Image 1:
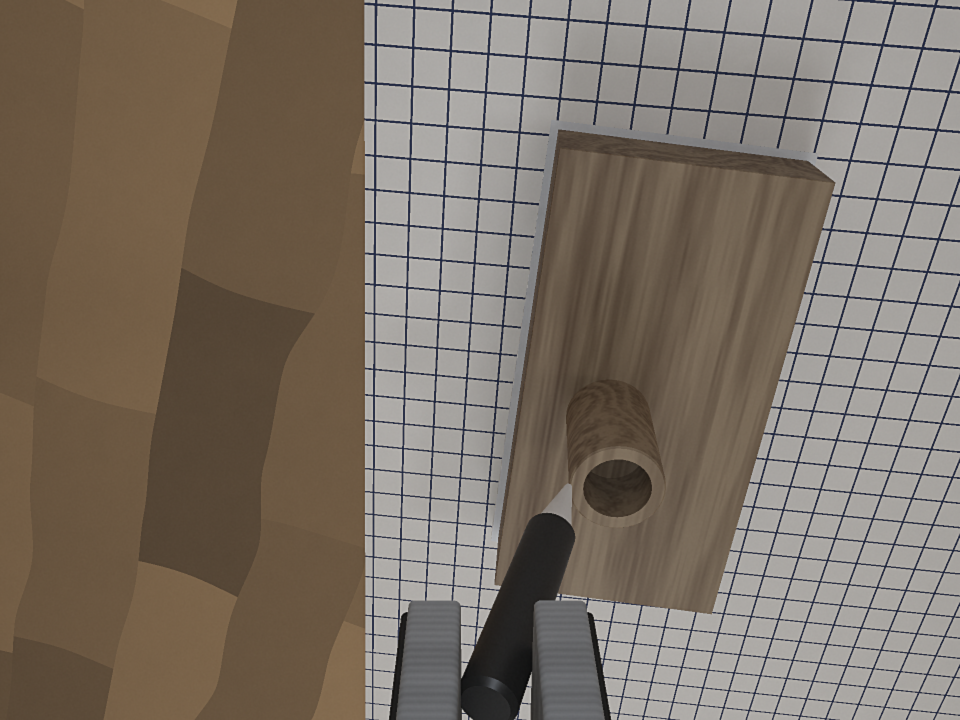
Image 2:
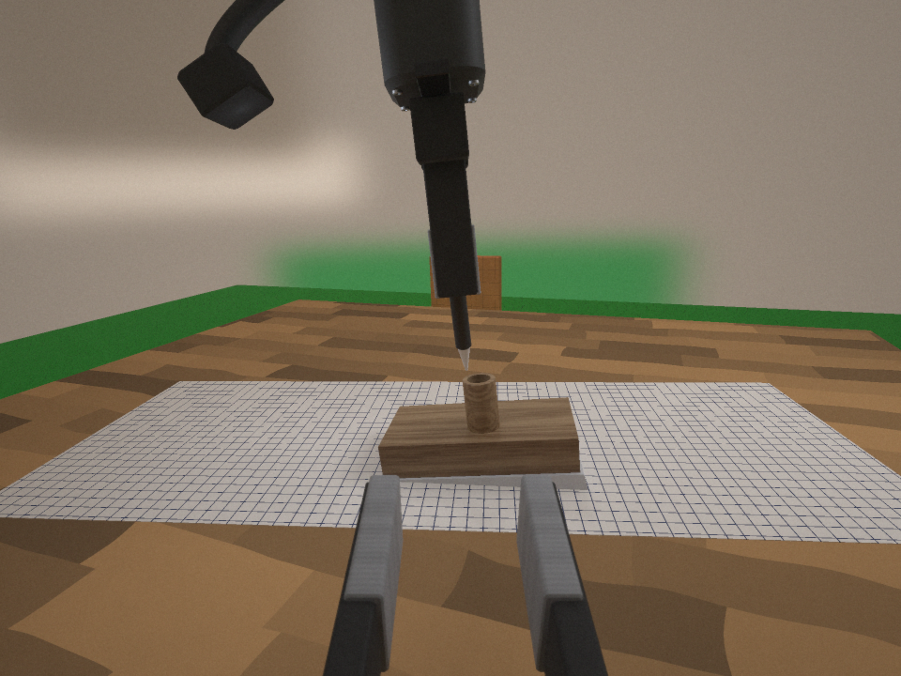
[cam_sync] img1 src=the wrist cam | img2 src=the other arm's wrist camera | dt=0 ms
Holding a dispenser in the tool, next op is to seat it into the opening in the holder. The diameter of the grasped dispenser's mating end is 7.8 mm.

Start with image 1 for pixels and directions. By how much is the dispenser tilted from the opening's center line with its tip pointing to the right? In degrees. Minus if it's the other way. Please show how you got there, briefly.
Tip at [568, 486]
50 mm back along its center line: [507, 647]
If it were straight, that would be at [575, 657]
The difference has a component of 67.0 px to the left
At about 6.18 px/mm, that's 67.0 / 6.18 = 10.8 mm
Its rear end leans asin(10.8 / 50) = 12° that way, so its tip points to the right
Answer: 12

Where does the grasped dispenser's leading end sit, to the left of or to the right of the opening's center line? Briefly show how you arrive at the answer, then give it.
Tip at [568, 486], opening at [617, 488]
Gap along the axis ≈ 10.9 mm
Pushed straight in, it lands at [567, 460]
Its miss has a component of 47.3 px to the left
Scale that way ≈ 4.48 px/mm
Offset = 47.3 / 4.48 = 10.6 mm
Answer: Left

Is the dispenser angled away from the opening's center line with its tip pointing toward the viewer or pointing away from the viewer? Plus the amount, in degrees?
Away, 2°

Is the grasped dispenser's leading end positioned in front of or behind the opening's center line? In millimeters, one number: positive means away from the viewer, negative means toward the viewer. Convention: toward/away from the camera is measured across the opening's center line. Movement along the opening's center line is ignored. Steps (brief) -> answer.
Image 1: tip at [568, 486], opening at [617, 488]
Image 2: tip at [466, 370], opening at [478, 378]
Let g be the gap along the axis, d the offset away from image 1's camera, and s the offset to the right in image 1
s ≈ -10.6 mm
In image 1 it looks -1.6 mm out along the axis: 0.55 g + 0.84 d + 0.04 s = -1.6
In image 2 it looks 6.1 mm out along the axis: 0.94 g + 0.05 d + 0.35 s = 6.1
Solving: g = 10.9 mm, d = -8.5 mm
Answer: -8.5
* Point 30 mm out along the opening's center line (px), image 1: [628, 573]
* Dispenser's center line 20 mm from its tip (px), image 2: [463, 342]
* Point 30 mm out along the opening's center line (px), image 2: [474, 334]
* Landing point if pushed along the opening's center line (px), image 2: [468, 386]
